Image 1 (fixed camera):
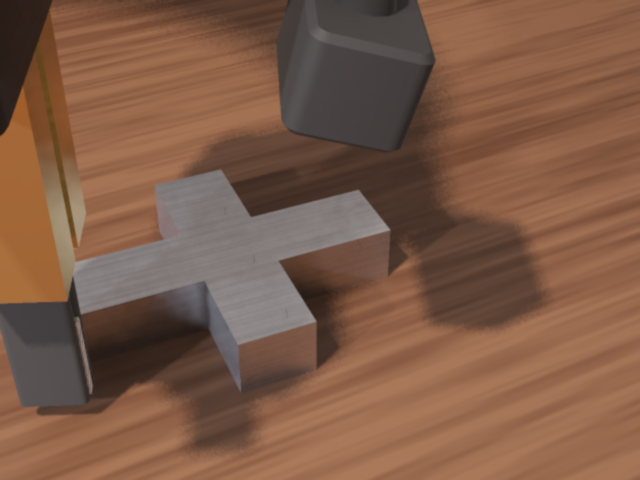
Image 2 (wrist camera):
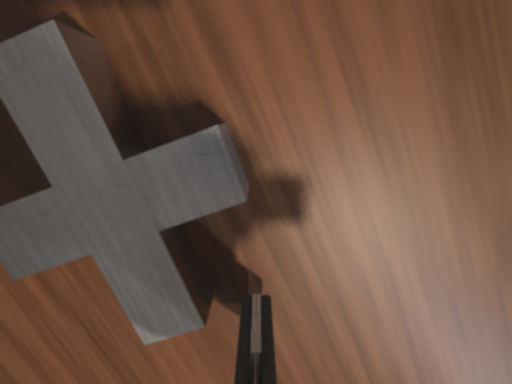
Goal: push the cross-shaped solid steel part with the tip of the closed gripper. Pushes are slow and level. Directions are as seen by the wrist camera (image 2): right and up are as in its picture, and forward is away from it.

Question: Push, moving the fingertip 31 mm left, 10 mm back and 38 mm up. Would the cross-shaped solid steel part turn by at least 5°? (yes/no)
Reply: no

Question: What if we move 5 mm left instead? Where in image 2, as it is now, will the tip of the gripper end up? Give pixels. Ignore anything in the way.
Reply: (242, 314)

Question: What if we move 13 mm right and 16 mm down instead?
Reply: (291, 358)

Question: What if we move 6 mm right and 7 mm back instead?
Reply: (272, 324)
